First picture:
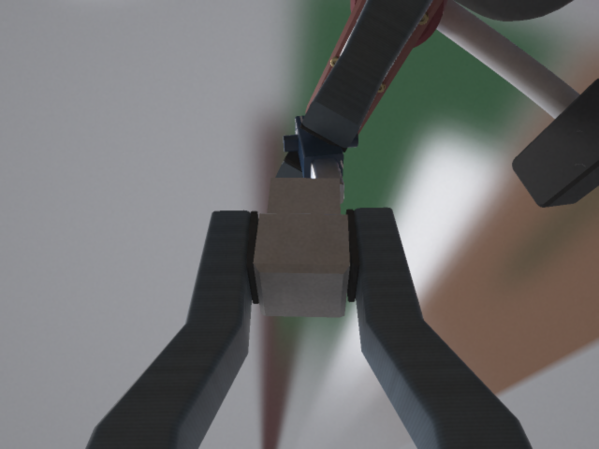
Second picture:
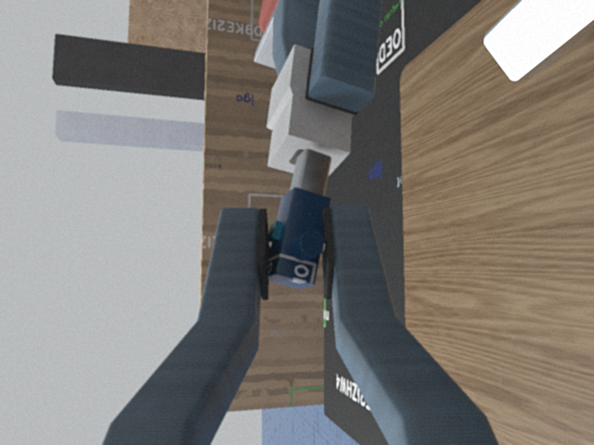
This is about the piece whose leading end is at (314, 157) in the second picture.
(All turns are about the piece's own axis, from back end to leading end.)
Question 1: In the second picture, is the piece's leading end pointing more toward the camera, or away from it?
away

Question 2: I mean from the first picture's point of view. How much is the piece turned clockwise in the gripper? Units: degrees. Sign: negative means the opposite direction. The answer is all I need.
-20
